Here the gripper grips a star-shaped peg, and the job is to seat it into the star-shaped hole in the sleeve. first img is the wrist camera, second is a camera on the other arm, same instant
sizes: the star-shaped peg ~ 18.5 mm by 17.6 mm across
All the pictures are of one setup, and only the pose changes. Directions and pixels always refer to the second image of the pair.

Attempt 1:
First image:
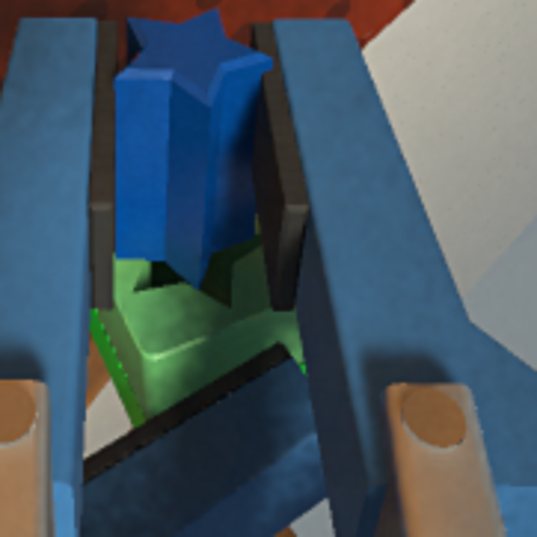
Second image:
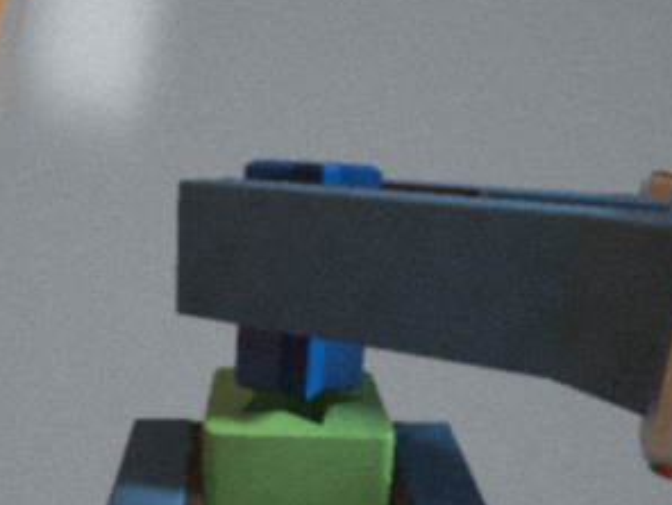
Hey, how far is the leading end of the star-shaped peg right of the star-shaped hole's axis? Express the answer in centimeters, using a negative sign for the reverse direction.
-0.01
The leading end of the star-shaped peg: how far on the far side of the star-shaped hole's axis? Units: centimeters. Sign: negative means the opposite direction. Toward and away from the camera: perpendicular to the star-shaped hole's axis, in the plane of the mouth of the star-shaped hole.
-0.17
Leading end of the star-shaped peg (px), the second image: (295, 383)
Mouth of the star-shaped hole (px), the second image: (295, 397)
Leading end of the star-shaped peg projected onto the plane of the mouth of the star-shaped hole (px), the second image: (294, 401)
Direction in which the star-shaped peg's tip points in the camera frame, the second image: [-0.05, 0.95, 0.30]
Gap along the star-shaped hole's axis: 0.29 cm

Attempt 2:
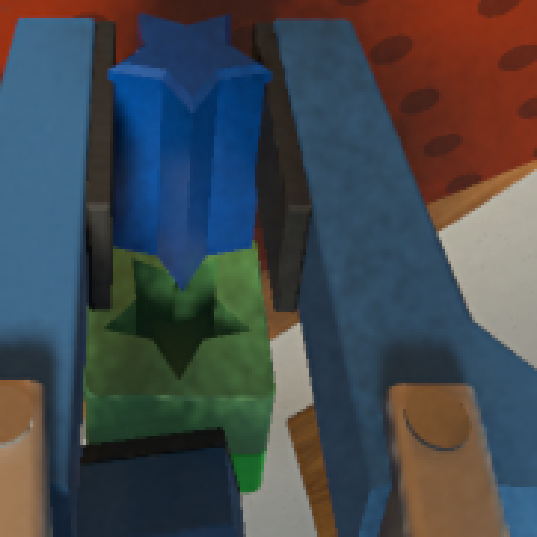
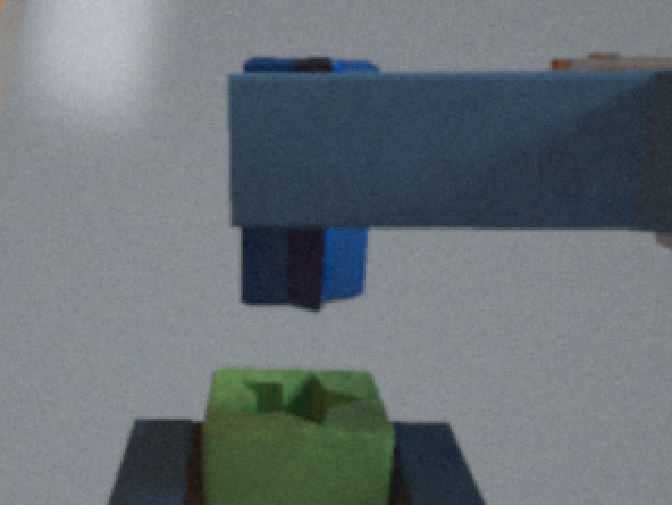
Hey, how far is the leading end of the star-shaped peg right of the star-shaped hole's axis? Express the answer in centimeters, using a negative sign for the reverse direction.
-0.05
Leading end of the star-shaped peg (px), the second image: (295, 297)
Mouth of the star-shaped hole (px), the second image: (295, 397)
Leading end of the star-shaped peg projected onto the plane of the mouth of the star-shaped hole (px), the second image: (292, 397)
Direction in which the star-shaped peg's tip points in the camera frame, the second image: [-0.02, 0.94, 0.35]
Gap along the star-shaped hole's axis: 1.55 cm

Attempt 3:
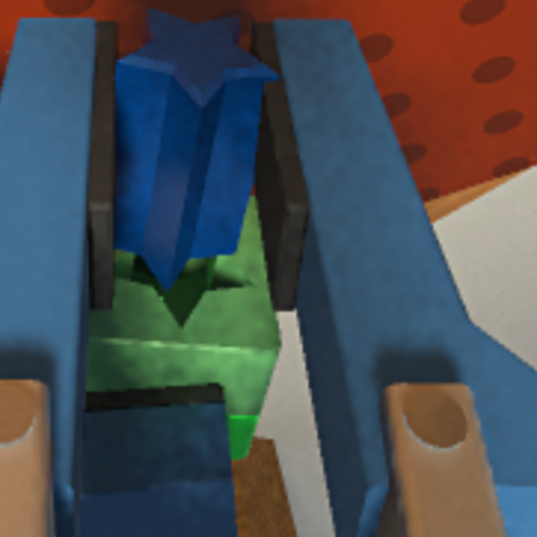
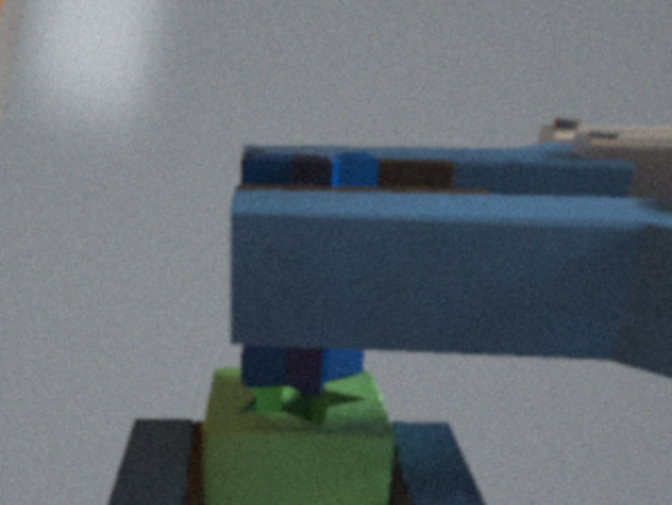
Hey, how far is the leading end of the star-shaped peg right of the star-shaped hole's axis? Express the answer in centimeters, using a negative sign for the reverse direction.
0.00
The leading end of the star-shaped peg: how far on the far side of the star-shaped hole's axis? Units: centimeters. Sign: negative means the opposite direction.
-0.25
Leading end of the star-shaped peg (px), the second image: (296, 376)
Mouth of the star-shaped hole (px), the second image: (295, 397)
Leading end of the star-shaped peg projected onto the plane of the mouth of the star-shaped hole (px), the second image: (294, 403)
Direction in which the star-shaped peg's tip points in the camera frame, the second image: [-0.01, 0.94, 0.35]
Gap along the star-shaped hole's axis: 0.44 cm

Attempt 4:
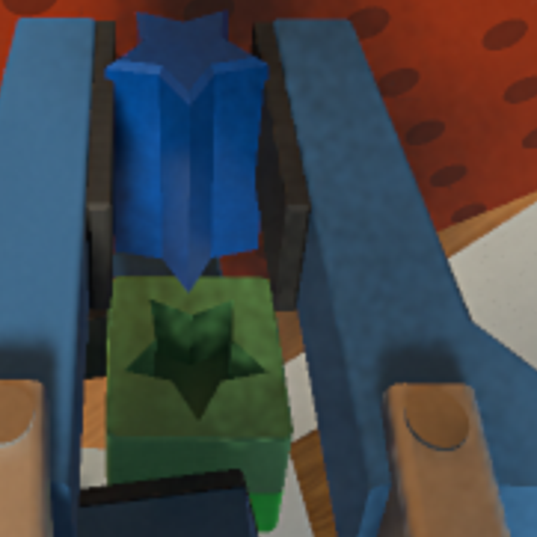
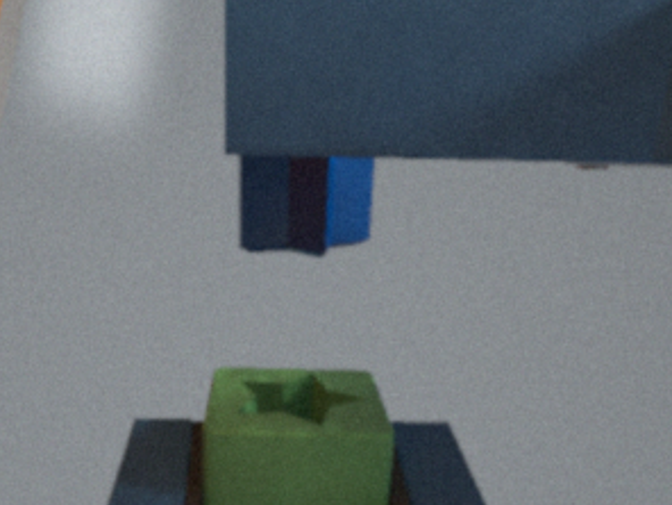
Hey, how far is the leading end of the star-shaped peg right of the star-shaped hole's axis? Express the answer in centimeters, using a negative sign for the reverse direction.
-0.04
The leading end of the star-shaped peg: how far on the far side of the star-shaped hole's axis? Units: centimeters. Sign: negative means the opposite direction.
-0.22
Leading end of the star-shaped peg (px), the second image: (298, 244)
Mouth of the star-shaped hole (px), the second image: (295, 397)
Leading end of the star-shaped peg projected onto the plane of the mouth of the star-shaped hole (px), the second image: (292, 402)
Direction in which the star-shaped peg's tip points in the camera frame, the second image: [0.00, 0.93, 0.38]
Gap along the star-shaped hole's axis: 2.36 cm

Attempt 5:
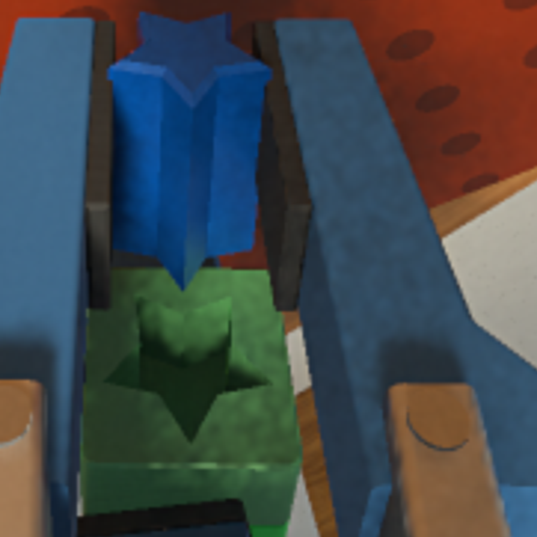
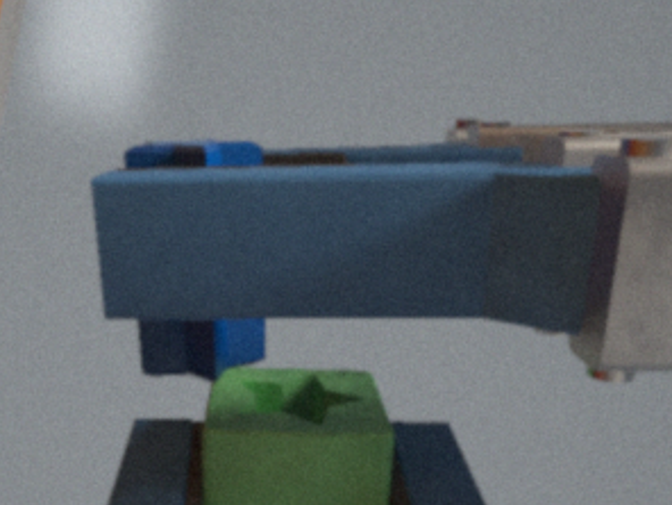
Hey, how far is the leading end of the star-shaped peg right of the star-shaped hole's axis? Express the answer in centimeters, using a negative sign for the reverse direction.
-1.43
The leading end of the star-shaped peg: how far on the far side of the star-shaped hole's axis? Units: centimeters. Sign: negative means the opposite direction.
-0.01
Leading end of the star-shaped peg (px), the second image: (201, 364)
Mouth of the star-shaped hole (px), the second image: (295, 397)
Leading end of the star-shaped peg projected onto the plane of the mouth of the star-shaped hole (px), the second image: (201, 396)
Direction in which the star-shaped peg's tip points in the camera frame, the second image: [0.02, 0.94, 0.35]
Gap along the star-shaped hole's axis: 0.51 cm
